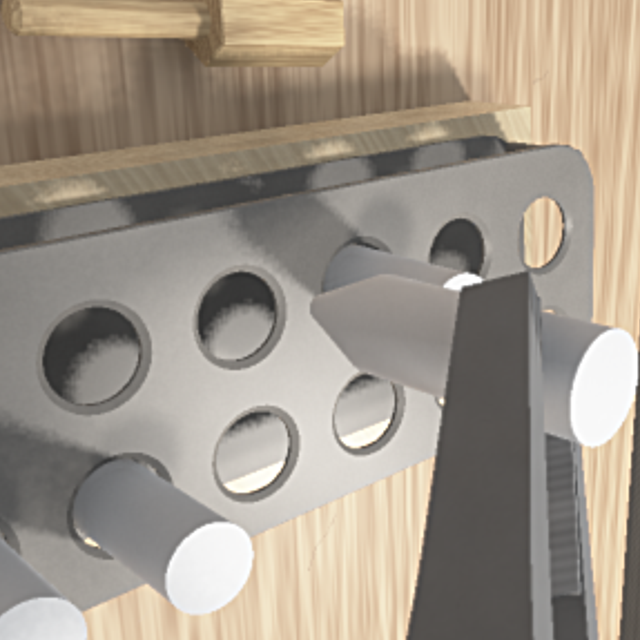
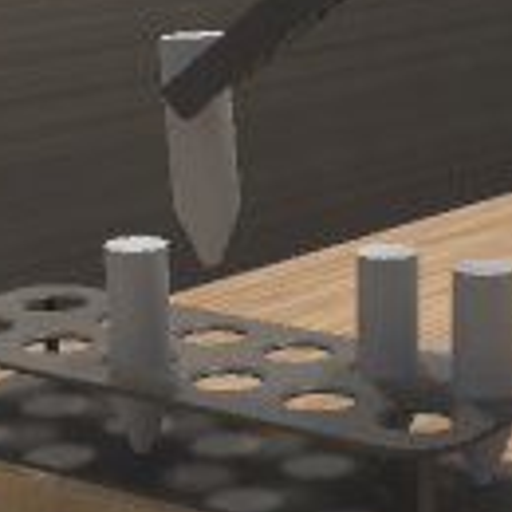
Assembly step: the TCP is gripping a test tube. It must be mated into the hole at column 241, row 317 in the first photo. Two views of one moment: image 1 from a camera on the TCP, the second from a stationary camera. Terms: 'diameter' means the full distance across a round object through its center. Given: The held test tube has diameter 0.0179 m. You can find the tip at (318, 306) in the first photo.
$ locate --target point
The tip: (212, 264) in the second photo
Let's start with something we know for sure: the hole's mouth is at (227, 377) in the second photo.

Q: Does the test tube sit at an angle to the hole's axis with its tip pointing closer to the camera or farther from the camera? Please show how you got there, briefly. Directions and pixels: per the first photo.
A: If it were straight, the test tube would be seen about 38° from end-on
It's seen about 43° from end-on
Its rear end leans 43 - 38 = 5° farther from the camera, so its tip points closer to the camera
Final answer: Closer

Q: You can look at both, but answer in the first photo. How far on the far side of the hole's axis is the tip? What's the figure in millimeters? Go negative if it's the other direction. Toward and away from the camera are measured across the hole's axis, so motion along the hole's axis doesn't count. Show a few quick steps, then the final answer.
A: The first photo: tip at (318, 306), hole at (241, 317)
The second photo: tip at (212, 264), hole at (227, 377)
Let g be the gap along the axis, d the offset away from the first photo's camera, and s the offset downward in the first photo
s ≈ -7.2 mm
In the first photo it looks 12.2 mm out along the axis: 0.57 g + 0.82 d + 0.02 s = 12.2
In the second photo it looks 31.2 mm out along the axis: 0.95 g + 0.28 d + 0.1 s = 31.2
Solving: g = 36.7 mm, d = -10.4 mm
Final answer: -10.4

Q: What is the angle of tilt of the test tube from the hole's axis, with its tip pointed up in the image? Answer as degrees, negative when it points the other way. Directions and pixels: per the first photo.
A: -2
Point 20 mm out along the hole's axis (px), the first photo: (295, 338)
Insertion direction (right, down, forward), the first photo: [-0.70, -0.24, 0.67]
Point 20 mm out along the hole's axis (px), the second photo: (225, 309)
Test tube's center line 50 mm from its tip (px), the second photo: (196, 83)
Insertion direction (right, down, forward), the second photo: [-0.01, 0.98, 0.21]
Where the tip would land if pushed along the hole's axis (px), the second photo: (215, 390)
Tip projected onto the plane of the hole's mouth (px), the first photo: (214, 272)
